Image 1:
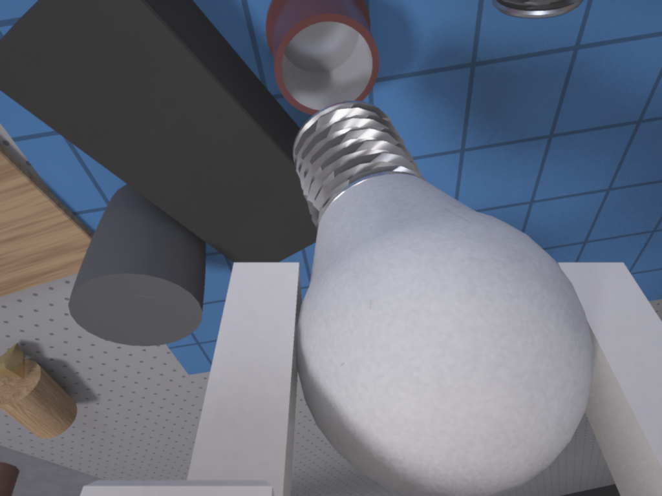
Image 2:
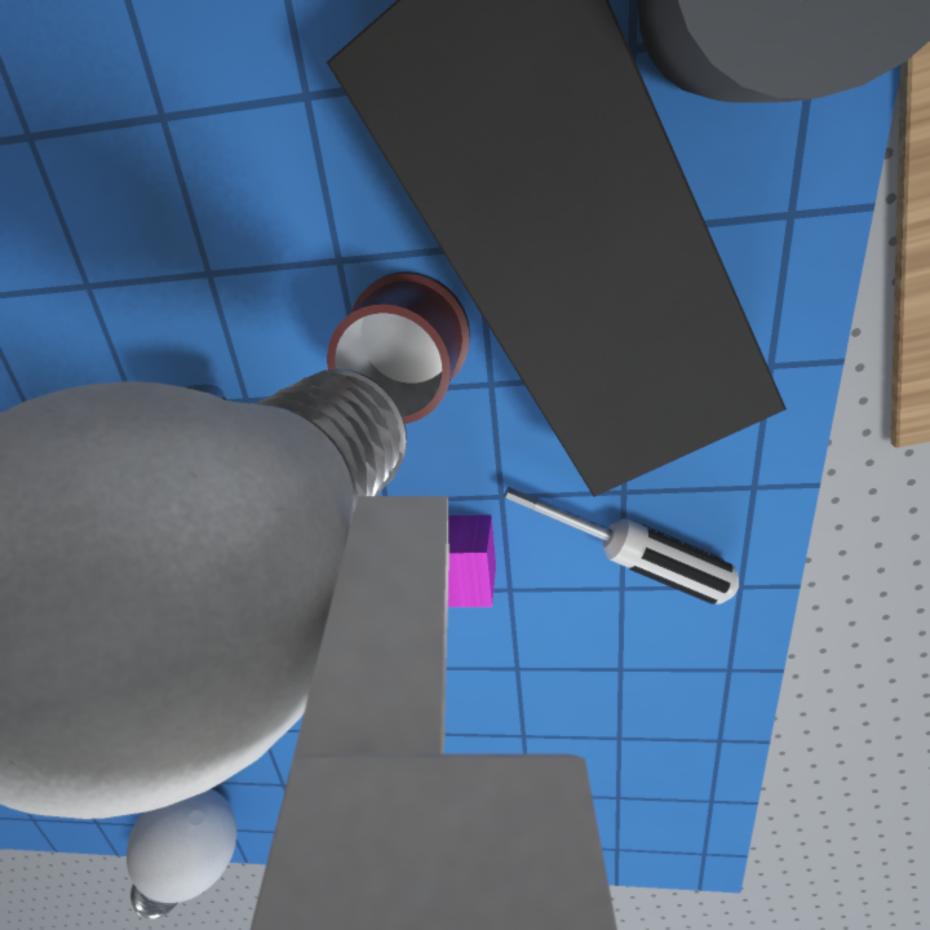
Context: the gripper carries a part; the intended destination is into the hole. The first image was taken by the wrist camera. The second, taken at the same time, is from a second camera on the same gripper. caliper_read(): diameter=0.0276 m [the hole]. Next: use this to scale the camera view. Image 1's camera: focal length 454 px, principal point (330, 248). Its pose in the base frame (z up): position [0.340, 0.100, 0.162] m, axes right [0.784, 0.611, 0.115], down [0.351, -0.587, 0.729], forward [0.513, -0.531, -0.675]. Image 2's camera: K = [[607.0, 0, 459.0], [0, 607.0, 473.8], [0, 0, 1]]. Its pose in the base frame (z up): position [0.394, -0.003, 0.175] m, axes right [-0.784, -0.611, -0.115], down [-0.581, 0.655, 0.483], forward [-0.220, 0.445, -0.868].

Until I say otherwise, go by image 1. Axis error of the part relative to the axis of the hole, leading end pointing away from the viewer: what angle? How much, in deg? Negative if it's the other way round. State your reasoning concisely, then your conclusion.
Leading end at (341, 144)
50 mm back along its center line: (421, 317)
If it were straight, that would be at (380, 312)
The difference has a component of 17.7 px away from the viewer
At about 3.12 px/mm, that's 17.7 / 3.12 = 5.7 mm
Its tail end leans asin(5.7 / 50) = 7° that way, so its leading end points toward the viewer
Final answer: -7
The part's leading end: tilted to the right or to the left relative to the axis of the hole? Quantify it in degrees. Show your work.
Leading end at (341, 144)
50 mm back along its center line: (421, 317)
If it were straight, that would be at (380, 312)
The difference has a component of 40.0 px to the right
At about 5.75 px/mm, that's 40.0 / 5.75 = 7.0 mm
Its tail end leans asin(7.0 / 50) = 8° that way, so its leading end points to the left
Final answer: 8° left
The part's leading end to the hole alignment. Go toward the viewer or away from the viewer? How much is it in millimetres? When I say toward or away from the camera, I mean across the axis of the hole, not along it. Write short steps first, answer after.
Image 1: leading end at (341, 144), hole at (327, 69)
Image 2: leading end at (349, 430), hole at (388, 367)
Let g be the gap along the axis, d the offset away from image 1's camera, and s the offset to the right in image 1
s ≈ -0.7 mm
In image 1 it looks 17.4 mm out along the axis: 0.44 g + 0.9 d = 17.4
In image 2 it looks 14.5 mm out along the axis: 0.39 g - 0.63 d + 0.67 s = 14.5
Solving: g = 38.9 mm, d = 0.3 mm
Final answer: 0.3 mm toward
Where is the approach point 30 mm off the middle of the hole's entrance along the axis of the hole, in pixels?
(340, 123)
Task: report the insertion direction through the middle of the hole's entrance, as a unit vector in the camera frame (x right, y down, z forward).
[-0.11, -0.73, 0.67]
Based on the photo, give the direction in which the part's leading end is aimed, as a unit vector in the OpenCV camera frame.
[-0.27, -0.76, 0.59]
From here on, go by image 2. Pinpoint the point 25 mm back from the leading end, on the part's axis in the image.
(282, 481)
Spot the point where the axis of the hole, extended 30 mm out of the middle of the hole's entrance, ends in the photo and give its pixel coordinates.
(357, 414)
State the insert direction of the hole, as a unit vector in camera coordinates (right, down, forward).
[0.11, -0.48, 0.87]
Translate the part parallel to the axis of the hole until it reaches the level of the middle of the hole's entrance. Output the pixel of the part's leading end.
(390, 366)
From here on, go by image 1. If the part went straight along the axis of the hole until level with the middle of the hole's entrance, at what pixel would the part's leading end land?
(325, 70)
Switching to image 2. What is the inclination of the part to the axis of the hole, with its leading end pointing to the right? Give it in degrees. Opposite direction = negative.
9
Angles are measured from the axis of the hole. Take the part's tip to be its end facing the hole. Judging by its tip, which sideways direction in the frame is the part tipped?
Right
